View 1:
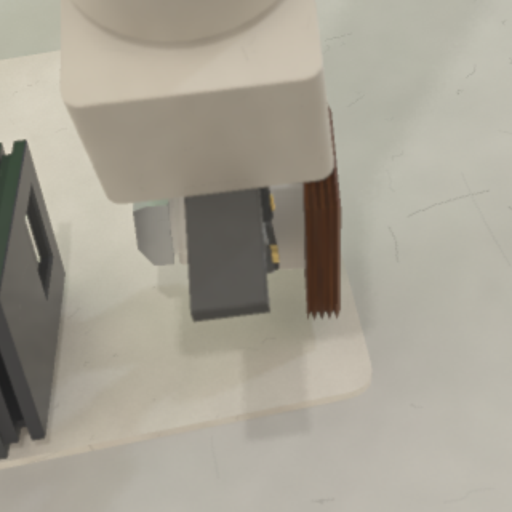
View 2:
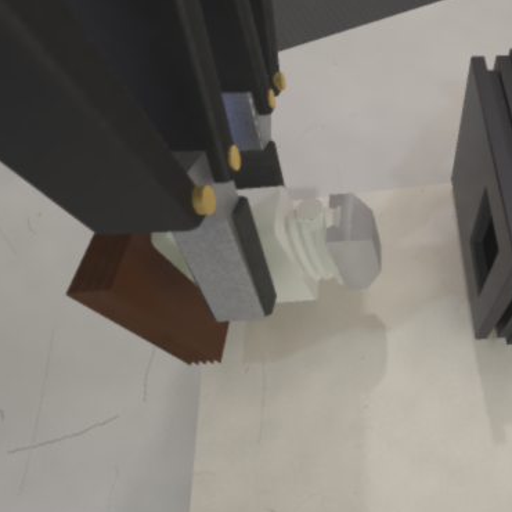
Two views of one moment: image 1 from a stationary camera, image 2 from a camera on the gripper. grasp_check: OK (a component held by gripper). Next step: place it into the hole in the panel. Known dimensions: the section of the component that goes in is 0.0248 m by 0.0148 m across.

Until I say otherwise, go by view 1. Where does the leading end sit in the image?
(136, 219)
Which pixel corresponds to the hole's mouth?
(39, 242)
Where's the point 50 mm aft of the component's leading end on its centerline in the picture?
(304, 211)
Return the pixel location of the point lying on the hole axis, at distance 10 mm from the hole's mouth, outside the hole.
(73, 238)
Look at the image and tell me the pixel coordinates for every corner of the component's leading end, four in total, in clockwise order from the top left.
(134, 188), (139, 226), (137, 249), (132, 211)
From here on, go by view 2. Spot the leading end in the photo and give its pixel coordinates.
(377, 242)
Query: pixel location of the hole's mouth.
(481, 245)
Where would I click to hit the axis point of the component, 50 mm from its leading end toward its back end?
(196, 256)
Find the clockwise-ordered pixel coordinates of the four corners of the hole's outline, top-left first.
(485, 189), (497, 249), (478, 294), (470, 242)
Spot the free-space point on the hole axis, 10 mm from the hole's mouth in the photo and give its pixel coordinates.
(447, 247)
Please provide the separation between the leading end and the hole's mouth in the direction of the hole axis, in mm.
29.6 mm
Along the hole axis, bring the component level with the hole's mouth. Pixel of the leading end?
(484, 236)
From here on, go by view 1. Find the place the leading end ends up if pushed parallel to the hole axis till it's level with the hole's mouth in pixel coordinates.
(36, 232)
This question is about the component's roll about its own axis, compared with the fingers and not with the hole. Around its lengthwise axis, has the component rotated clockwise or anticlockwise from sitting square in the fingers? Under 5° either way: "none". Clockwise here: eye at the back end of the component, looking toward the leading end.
clockwise
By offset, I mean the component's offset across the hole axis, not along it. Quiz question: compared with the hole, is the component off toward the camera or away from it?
Toward it
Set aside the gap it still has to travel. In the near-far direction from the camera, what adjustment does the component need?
Move it farther from the camera.
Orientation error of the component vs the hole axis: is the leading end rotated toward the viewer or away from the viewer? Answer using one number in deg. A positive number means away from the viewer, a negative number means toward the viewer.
-2
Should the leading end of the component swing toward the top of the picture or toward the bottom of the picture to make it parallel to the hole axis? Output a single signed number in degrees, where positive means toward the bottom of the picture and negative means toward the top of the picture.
5
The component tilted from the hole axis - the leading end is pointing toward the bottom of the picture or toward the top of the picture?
up
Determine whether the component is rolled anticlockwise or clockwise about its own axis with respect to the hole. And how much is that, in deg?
anticlockwise, 4°
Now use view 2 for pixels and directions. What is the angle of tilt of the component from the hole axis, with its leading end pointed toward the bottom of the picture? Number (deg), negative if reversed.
-1
